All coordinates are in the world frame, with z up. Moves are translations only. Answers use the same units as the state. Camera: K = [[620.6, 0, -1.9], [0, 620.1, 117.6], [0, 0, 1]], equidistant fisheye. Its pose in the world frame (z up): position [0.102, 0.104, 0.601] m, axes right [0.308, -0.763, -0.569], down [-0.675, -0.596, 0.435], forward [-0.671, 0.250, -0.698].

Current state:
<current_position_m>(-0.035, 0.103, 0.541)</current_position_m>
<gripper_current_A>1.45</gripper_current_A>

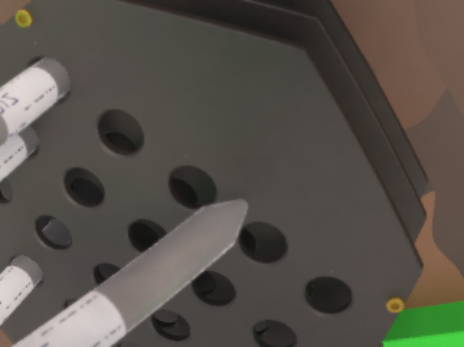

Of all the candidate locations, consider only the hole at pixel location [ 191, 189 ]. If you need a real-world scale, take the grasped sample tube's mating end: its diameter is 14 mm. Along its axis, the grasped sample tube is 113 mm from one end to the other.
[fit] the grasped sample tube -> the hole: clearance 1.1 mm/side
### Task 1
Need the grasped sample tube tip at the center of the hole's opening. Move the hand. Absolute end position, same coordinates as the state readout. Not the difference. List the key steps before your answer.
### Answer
Now at (-0.035, 0.103, 0.541)
Move by (-0.013, 0.014, -0.007)
x: -0.035 - 0.013 = -0.048
y: 0.103 + 0.014 = 0.117
z: 0.541 - 0.007 = 0.534
Final answer: (-0.048, 0.117, 0.534)

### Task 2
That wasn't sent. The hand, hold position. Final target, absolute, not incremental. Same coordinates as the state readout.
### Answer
(-0.035, 0.103, 0.541)
